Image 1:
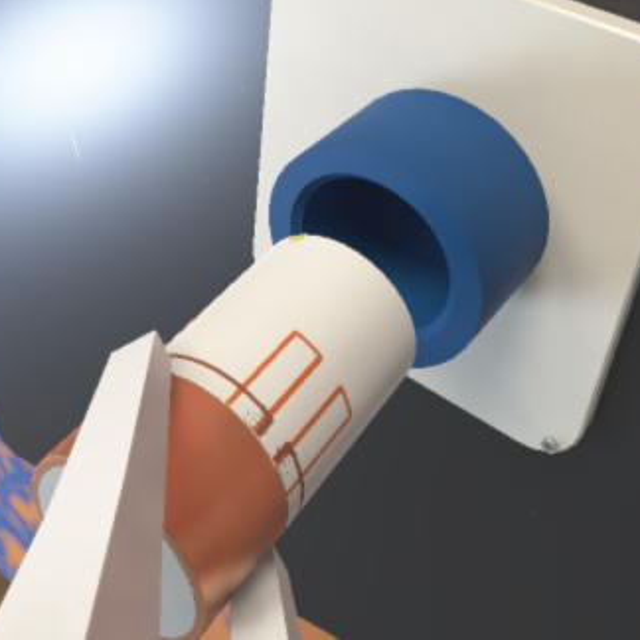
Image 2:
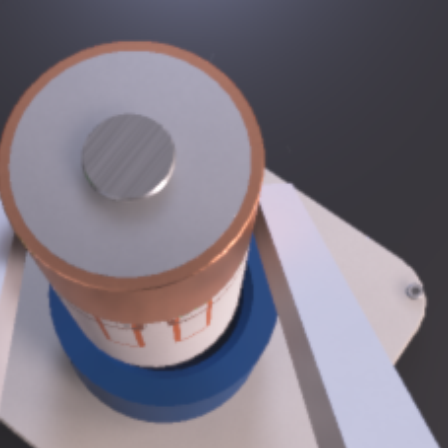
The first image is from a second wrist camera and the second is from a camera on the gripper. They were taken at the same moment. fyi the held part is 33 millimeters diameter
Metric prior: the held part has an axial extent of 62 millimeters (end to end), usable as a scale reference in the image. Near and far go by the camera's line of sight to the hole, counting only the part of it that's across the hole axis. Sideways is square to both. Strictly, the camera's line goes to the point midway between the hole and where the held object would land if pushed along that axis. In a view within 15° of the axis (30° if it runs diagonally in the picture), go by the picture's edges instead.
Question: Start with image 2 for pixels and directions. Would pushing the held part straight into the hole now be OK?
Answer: Not yet. Tilt the held part's back end 2.5° to the right and 2.2° further from the camera, pivoting on its tip. Move the held part 2.1 mm to the right and 2.7 mm further from the camera. Then push it straight in.
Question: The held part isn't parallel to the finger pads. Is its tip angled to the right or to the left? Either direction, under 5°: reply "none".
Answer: none
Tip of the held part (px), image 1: [335, 312]
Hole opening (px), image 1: [367, 260]
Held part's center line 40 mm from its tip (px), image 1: [202, 456]
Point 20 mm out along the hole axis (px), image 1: [307, 314]
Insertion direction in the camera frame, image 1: [0.64, -0.40, 0.66]
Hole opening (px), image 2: [163, 289]
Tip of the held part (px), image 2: [153, 280]
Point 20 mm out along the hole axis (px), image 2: [164, 260]
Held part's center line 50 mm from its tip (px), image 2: [135, 190]
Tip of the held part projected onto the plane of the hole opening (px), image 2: [153, 301]
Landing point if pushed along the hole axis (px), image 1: [382, 268]
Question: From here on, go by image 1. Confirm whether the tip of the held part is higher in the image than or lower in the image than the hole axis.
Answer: Lower
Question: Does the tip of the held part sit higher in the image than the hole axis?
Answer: No
